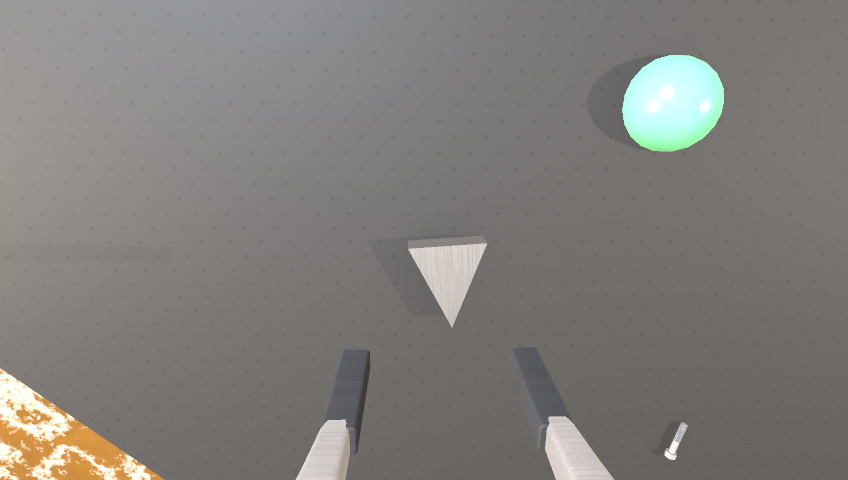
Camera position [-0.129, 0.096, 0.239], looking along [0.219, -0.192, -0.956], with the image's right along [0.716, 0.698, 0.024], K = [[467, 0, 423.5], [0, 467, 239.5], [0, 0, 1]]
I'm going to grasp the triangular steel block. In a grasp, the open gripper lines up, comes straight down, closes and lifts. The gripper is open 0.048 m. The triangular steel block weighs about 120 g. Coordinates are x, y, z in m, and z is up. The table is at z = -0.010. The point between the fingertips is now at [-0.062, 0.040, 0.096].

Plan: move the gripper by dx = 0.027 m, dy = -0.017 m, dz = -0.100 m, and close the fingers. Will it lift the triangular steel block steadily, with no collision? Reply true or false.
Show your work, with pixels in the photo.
Open fingertips: [399, 313] and [483, 312]
Their height above the table: 0.006 m
Way in: clear.
The fingers overlap it by 0.009 m from their tips.
Width at the pads: 0.006 m
Once gripped, the pads press on it about 25° from head-on.
Weight: about 120 g
Center of mass: [448, 269], 0.027 m horizontally from the middle of where it's gripped
The pads can hold that.
Answer: true
